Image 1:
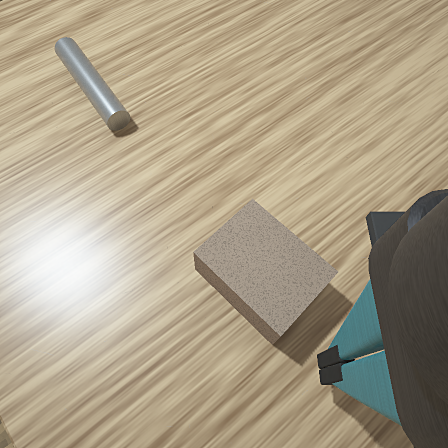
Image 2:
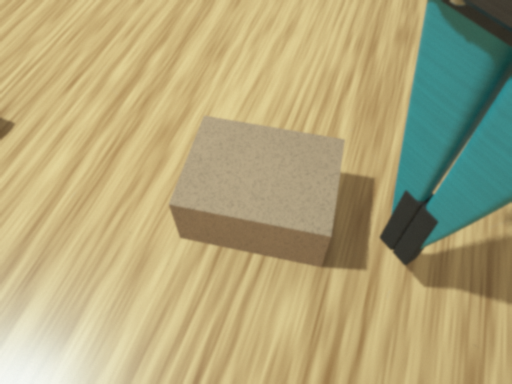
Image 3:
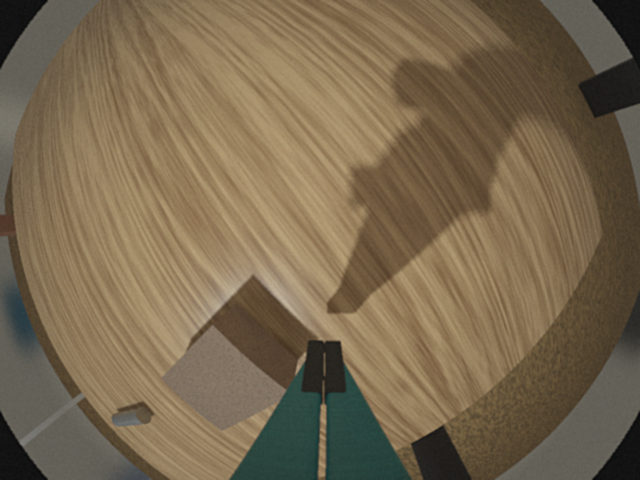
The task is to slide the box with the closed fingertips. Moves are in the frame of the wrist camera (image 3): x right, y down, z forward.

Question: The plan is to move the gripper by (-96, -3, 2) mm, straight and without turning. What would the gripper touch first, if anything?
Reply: The box

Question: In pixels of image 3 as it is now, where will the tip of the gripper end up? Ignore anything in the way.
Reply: (180, 327)

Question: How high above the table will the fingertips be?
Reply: 26 mm
